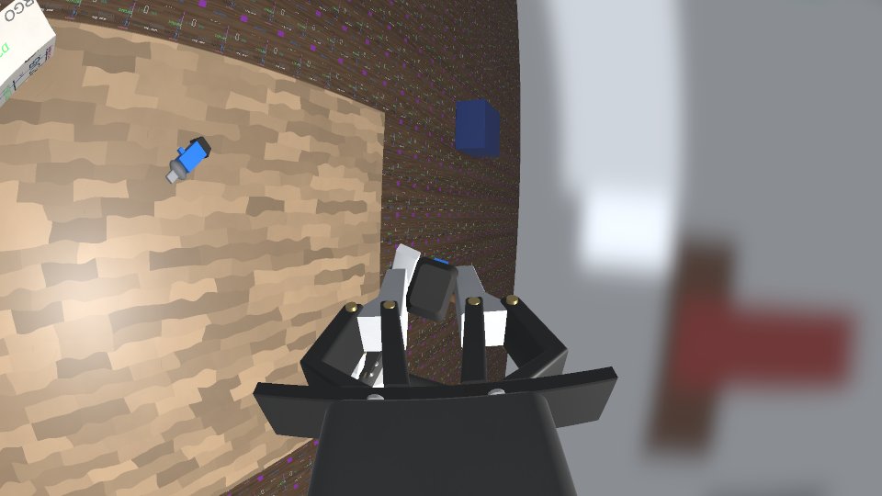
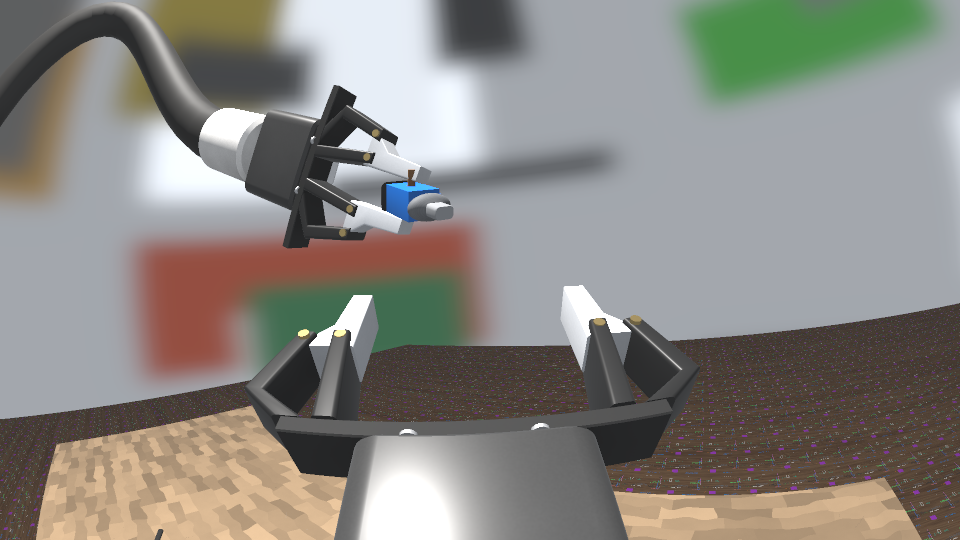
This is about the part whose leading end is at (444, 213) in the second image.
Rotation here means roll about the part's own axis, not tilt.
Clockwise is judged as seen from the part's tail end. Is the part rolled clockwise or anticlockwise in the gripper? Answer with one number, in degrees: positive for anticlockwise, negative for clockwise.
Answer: -21

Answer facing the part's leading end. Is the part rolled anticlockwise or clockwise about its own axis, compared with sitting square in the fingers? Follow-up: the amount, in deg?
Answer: 21° anticlockwise

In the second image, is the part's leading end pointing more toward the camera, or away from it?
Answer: Toward

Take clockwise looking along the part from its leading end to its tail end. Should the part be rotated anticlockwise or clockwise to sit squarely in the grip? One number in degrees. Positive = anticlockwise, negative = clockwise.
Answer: -21

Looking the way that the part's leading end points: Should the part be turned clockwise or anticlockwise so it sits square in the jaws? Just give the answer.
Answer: Anticlockwise
